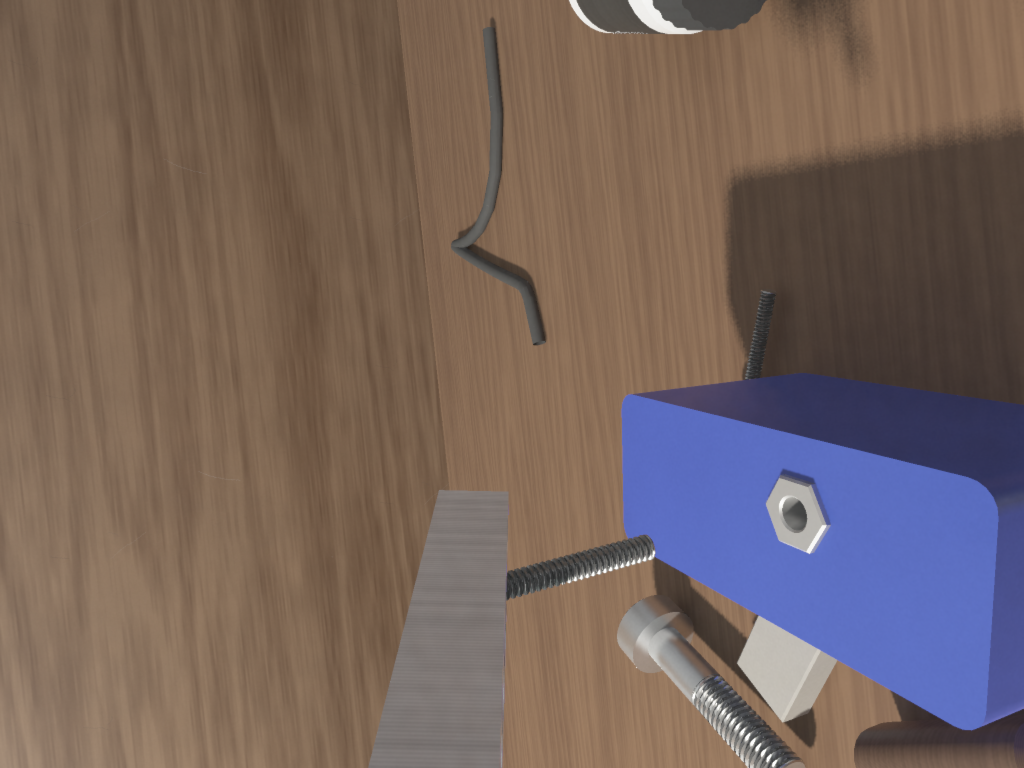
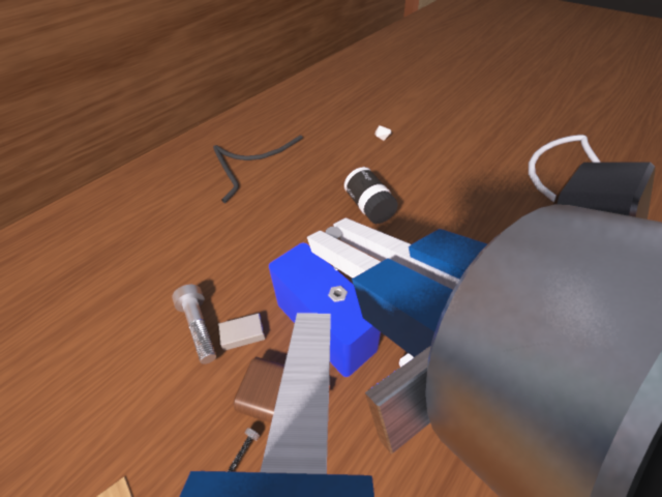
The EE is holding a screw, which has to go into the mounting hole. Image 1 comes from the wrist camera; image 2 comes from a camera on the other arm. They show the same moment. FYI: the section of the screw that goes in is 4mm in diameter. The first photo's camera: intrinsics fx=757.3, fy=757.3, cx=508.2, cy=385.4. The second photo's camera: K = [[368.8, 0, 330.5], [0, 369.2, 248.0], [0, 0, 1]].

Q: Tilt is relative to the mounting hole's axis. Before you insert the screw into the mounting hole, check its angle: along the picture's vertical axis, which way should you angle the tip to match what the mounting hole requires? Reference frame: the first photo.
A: Down
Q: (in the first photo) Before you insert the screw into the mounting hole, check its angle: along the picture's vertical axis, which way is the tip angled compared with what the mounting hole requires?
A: Up
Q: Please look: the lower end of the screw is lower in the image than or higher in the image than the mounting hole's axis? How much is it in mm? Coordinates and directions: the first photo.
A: 0 mm
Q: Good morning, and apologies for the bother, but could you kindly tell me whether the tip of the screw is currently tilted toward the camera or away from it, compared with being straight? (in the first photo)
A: Toward
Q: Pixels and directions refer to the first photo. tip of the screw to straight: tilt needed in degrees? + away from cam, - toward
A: +2°
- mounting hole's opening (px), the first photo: (792, 514)
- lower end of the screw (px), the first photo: (648, 546)
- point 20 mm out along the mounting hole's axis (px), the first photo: (694, 535)
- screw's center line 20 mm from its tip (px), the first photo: (529, 579)
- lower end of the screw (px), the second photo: (337, 267)
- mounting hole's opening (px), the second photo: (337, 293)
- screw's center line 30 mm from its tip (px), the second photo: (333, 235)
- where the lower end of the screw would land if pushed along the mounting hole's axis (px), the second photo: (337, 293)
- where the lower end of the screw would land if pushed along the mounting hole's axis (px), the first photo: (792, 514)
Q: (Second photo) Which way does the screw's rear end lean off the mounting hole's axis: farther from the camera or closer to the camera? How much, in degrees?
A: closer, 1°
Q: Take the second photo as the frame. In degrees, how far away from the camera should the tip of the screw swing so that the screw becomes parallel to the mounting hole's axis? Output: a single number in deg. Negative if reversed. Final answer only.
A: -1
